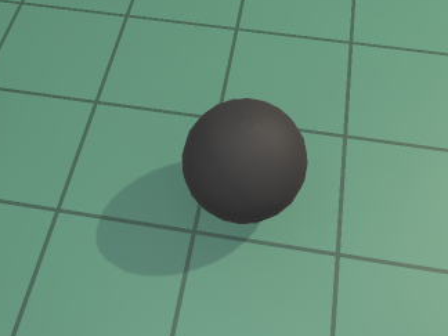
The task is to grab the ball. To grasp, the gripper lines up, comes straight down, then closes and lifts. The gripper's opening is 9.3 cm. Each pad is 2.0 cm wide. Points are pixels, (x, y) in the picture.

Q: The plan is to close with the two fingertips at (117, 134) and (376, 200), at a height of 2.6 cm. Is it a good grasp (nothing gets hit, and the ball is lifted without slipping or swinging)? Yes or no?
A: Yes
